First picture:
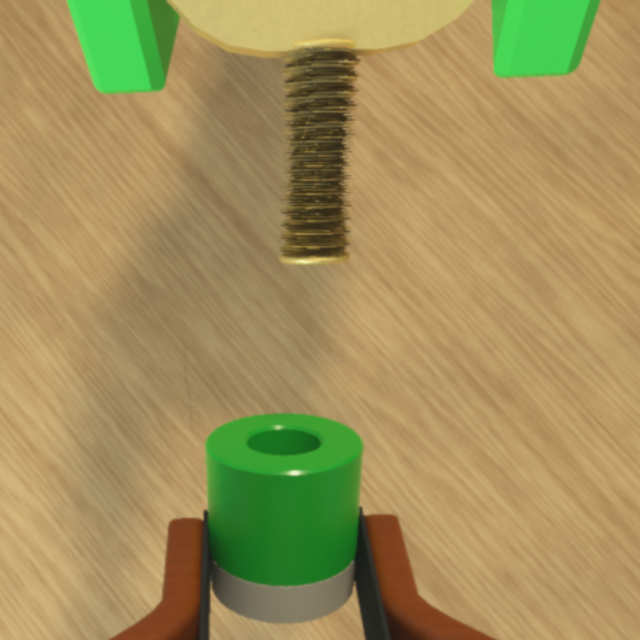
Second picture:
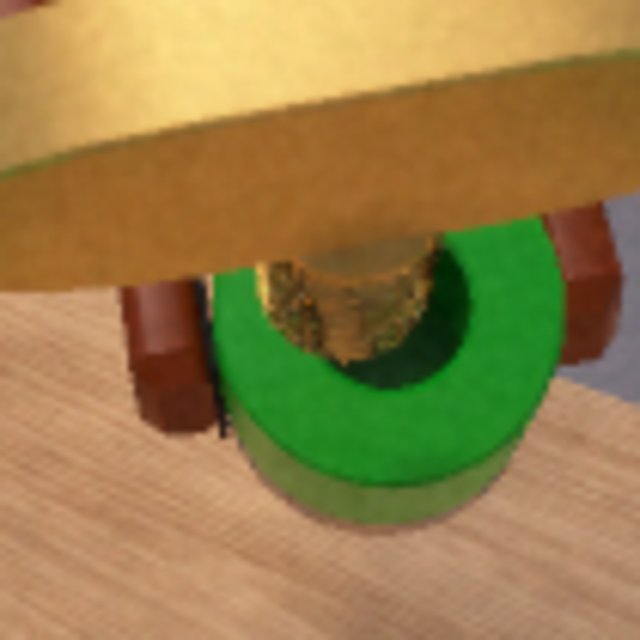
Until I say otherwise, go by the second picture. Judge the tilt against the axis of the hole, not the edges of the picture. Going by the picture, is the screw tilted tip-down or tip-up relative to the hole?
tip-up
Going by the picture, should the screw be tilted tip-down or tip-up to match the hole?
tip-down
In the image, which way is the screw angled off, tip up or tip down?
Tip up
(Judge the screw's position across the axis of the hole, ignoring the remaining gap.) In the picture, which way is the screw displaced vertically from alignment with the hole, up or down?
Down
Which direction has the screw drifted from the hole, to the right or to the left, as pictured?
It has drifted to the left.
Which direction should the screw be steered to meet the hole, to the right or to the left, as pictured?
It should be steered to the right.
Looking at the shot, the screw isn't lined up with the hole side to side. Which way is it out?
Left
